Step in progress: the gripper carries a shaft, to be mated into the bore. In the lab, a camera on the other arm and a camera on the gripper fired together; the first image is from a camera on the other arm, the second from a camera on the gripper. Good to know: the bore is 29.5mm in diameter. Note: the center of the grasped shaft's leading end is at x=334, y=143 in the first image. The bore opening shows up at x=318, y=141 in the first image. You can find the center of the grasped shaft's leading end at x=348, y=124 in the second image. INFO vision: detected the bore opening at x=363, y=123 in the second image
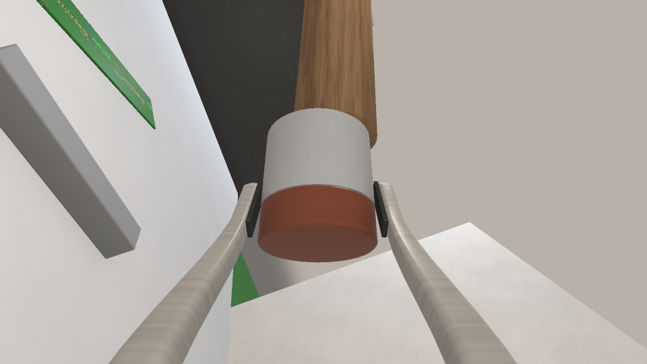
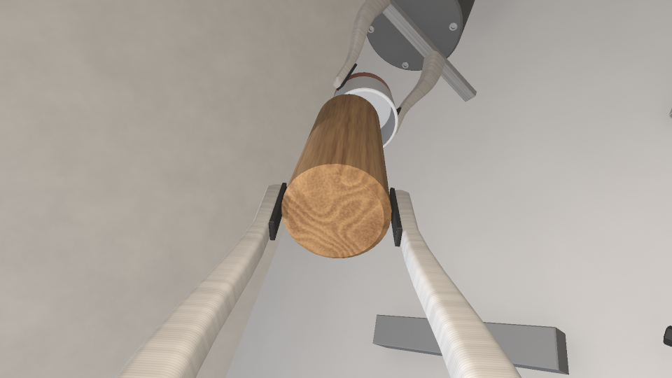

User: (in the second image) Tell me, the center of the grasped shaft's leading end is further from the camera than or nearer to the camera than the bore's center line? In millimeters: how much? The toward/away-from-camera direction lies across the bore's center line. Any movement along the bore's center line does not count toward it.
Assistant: 0.1 mm nearer
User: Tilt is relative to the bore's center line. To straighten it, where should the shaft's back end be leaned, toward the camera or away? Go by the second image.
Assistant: It should be leaned away from the camera.
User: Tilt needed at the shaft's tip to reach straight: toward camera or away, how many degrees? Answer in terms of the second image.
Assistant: Toward, 2°
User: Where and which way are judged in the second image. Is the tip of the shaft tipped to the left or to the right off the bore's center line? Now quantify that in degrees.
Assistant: 1 degree right
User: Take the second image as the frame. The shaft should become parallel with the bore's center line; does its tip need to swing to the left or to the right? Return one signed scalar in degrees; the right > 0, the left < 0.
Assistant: -1
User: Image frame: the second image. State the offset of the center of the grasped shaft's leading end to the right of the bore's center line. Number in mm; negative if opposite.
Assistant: -7.0
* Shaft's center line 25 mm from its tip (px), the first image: x=335, y=87
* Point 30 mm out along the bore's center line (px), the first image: x=319, y=73
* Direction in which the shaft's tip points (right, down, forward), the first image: [-0.04, 0.89, -0.46]
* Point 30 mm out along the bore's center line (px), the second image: x=364, y=148
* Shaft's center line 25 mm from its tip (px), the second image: x=345, y=143
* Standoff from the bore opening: 2.4 mm
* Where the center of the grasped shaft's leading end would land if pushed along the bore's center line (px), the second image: x=348, y=122
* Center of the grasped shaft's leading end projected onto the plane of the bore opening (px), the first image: x=334, y=149
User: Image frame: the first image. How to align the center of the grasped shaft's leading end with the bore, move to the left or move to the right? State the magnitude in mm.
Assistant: 5.2 mm left
